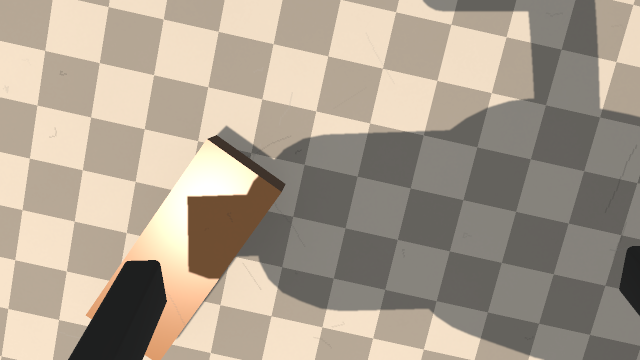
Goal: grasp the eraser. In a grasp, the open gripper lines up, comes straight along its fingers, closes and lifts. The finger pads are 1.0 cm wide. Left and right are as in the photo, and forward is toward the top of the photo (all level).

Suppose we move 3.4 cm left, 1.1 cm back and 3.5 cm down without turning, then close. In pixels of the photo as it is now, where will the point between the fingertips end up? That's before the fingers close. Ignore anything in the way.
(247, 271)

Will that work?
Yes

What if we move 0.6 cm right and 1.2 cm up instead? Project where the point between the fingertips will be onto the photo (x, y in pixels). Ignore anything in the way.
(430, 293)

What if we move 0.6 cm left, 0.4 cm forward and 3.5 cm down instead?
(352, 216)
